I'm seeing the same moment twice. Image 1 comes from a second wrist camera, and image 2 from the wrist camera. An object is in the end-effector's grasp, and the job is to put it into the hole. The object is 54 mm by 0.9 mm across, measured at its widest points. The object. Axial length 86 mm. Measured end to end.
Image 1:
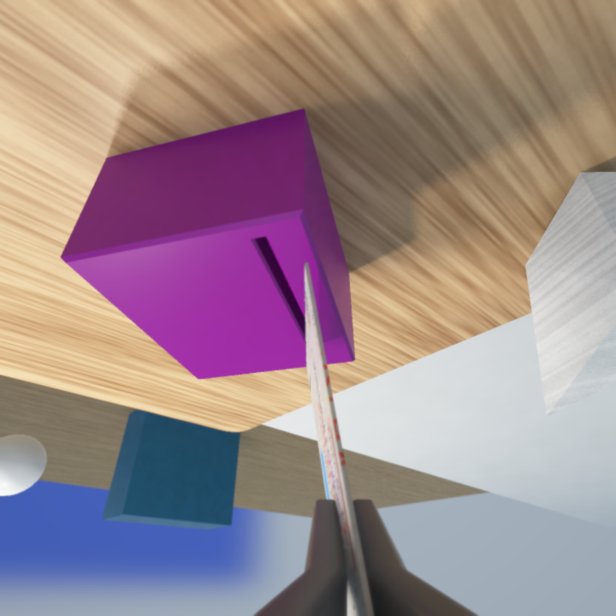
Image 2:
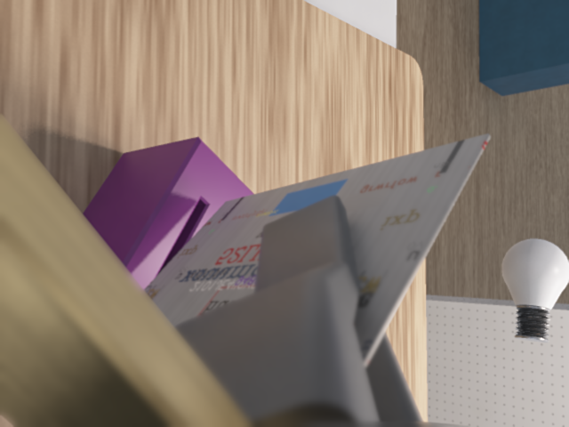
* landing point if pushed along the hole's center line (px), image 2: (156, 263)
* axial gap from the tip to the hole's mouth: 6.5 mm
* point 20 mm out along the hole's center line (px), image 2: (205, 282)
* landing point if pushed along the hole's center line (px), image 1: (307, 306)
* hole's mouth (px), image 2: (161, 279)
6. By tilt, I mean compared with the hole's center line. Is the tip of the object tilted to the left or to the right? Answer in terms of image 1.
The tip is tilted to the left.
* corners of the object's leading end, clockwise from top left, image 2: (222, 204), (224, 206), (105, 336), (102, 333)
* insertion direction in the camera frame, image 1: [0.00, -0.83, 0.56]
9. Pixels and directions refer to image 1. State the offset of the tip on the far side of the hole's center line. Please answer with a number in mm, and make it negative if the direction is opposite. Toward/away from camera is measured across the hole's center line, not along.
1.6
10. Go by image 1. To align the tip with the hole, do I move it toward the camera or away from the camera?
toward
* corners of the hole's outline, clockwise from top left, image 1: (254, 240), (265, 238), (318, 346), (309, 347)
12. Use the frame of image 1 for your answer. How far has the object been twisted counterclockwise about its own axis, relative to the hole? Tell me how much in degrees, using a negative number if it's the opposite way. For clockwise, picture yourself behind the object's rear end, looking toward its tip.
-14
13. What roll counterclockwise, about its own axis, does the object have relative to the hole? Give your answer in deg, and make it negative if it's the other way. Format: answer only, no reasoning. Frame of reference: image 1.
-14
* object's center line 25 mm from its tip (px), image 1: (319, 402)
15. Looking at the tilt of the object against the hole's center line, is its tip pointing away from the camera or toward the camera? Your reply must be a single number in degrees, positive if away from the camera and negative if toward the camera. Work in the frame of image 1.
2
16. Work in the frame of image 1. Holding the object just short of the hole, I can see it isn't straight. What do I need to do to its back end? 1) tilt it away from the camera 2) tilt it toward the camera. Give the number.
1
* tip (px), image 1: (307, 324)
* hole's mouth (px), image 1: (291, 303)
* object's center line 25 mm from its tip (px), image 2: (220, 257)
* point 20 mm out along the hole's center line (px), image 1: (290, 361)
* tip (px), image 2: (169, 264)
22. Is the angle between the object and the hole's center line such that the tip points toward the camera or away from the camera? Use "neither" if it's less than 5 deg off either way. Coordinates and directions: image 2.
away
